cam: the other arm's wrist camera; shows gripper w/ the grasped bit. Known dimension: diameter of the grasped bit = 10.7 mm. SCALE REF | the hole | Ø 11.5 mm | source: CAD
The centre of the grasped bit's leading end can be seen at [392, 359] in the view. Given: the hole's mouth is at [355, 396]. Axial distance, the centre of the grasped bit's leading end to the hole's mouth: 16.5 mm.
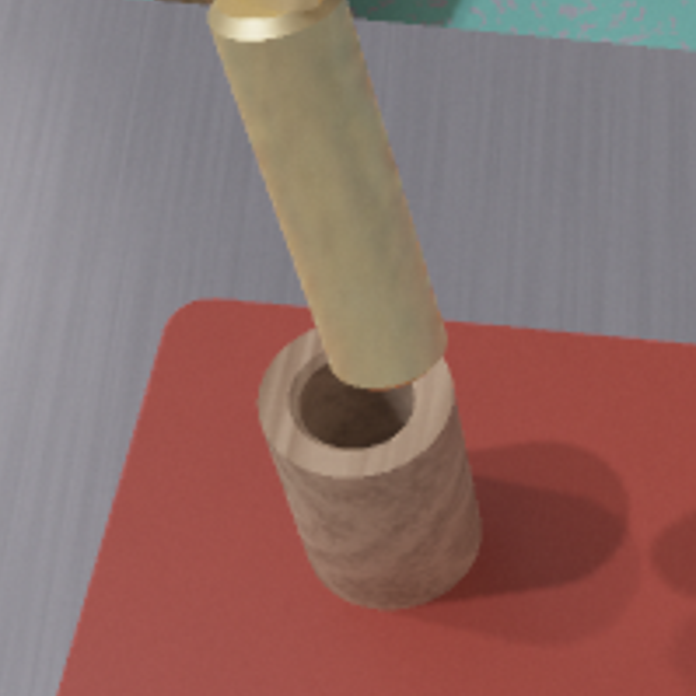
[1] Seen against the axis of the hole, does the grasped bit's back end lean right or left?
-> left
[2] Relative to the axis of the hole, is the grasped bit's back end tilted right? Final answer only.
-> no
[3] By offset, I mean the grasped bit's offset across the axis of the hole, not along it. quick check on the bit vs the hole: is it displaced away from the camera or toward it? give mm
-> toward the camera, 9.5 mm
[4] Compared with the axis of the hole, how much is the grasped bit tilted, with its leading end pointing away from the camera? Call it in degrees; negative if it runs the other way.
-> -17
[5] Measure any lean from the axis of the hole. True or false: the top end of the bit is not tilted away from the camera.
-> False
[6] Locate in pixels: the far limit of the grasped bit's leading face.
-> [385, 333]
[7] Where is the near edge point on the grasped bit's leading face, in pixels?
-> [398, 387]
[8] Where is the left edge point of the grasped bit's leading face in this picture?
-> [345, 372]
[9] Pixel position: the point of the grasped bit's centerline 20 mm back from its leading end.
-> [328, 165]
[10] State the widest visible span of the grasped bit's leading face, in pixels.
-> 96
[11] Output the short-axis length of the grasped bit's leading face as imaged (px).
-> 55
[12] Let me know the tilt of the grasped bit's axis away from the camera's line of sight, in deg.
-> 55
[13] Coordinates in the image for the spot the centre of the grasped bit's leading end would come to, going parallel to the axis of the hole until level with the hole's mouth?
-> [417, 463]
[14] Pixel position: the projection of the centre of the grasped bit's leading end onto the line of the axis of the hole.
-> [326, 288]
